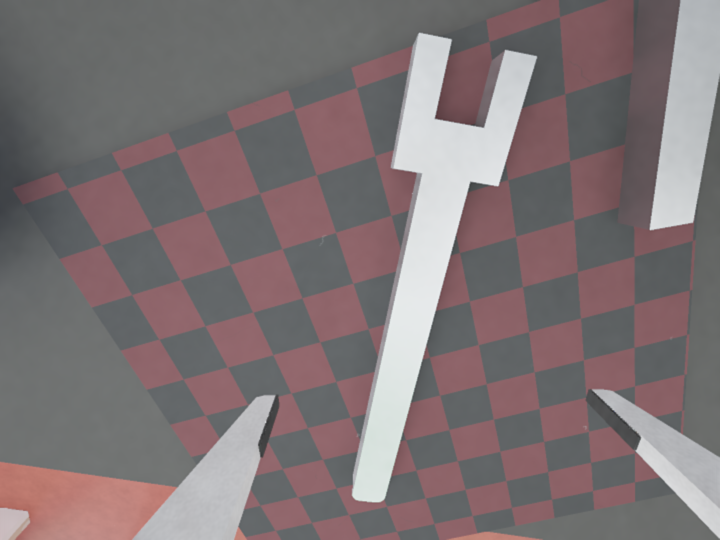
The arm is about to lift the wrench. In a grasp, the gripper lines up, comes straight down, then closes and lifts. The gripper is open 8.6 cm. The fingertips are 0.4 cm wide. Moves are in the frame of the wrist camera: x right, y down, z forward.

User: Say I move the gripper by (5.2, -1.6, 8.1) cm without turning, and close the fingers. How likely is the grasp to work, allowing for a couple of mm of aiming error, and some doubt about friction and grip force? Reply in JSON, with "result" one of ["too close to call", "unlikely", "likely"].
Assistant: {"result": "unlikely"}
